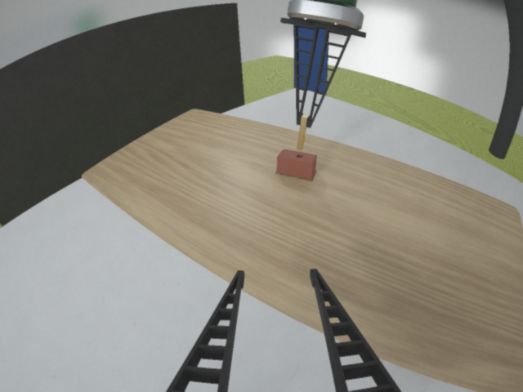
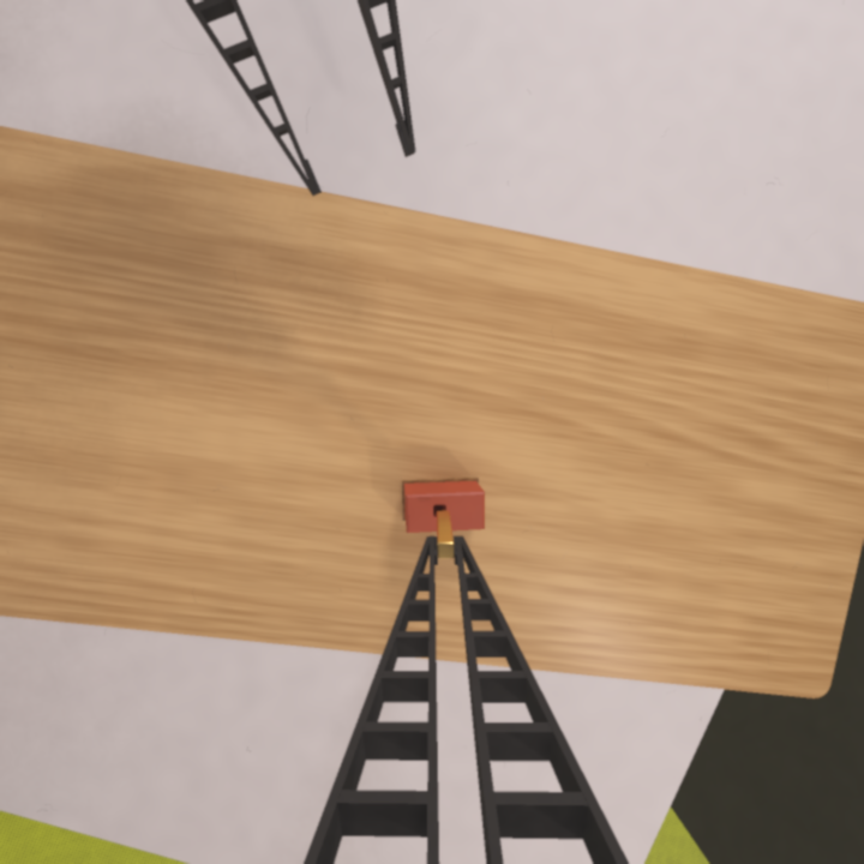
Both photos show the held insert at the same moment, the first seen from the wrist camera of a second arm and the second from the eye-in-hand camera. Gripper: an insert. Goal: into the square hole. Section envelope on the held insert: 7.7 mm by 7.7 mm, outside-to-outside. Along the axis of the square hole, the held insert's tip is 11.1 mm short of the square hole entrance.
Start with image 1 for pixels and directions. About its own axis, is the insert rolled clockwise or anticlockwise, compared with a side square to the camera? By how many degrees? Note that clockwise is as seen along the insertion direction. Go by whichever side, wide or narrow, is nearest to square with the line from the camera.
Can't tell exactly from this view: probably between 36 degrees clockwise and 42 degrees anticlockwise. I'd look again from closer, or from another side.

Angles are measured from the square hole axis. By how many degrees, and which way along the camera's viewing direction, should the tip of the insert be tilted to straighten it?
4° toward the camera

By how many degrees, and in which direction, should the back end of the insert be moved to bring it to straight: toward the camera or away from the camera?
4°, away from the camera

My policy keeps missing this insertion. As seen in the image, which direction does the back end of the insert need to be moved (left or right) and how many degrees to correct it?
Left, 5 degrees

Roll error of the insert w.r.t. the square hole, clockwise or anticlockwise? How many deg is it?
0 degrees

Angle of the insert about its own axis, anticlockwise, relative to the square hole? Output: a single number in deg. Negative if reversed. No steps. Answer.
0
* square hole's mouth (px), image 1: (299, 156)
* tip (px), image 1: (299, 148)
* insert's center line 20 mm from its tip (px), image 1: (301, 135)
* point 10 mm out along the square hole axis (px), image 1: (300, 149)
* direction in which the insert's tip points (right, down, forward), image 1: [-0.06, 0.75, 0.66]
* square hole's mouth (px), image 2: (439, 510)
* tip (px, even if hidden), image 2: (443, 517)
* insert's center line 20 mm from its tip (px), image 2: (444, 529)
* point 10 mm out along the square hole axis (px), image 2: (442, 516)
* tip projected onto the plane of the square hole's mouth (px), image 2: (440, 510)
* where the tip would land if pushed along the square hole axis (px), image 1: (299, 156)
